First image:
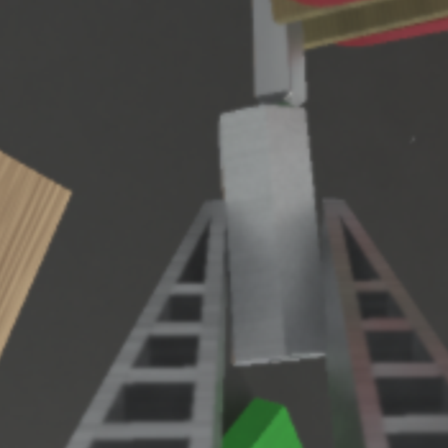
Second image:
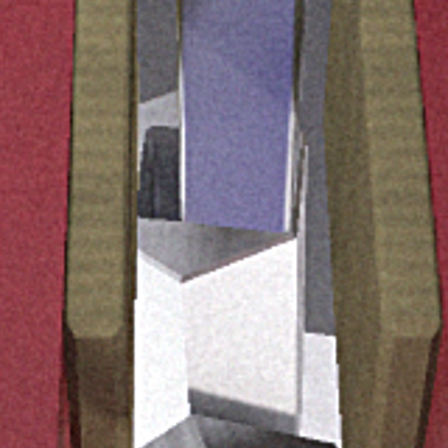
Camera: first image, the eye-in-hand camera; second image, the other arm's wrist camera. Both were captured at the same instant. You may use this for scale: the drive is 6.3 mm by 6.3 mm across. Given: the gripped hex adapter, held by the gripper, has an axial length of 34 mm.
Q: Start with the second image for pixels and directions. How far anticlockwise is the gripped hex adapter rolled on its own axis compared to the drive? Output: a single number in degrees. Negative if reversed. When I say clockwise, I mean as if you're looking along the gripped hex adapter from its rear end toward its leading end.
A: -1
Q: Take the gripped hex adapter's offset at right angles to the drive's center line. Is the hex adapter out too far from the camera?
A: Yes
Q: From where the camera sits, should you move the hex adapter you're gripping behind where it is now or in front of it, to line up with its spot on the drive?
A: In front
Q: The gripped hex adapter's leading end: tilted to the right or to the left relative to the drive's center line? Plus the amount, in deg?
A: left, 1 degree
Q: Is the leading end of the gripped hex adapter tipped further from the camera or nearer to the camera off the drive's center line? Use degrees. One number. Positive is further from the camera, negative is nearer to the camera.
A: 3
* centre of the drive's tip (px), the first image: [280, 106]
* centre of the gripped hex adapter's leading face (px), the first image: [260, 117]
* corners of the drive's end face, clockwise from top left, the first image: [258, 105], [288, 99], [302, 107], [273, 112]
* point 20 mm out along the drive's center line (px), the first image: [285, 240]
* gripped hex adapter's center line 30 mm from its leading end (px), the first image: [277, 329]
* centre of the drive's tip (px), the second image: [239, 192]
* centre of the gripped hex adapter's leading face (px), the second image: [194, 174]
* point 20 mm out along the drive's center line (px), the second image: [236, 349]
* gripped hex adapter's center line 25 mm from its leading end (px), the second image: [205, 381]
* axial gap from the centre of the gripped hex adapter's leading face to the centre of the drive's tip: 2.1 mm
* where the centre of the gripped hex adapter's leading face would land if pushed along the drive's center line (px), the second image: [194, 156]
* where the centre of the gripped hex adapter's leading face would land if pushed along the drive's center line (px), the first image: [260, 104]
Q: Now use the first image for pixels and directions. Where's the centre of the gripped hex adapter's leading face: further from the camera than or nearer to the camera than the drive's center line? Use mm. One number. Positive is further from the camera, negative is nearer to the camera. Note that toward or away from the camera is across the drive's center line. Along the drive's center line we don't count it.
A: -1.8
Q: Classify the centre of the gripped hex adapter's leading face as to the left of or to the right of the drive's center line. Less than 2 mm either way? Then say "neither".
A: left
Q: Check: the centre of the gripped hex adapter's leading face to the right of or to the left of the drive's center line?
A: left
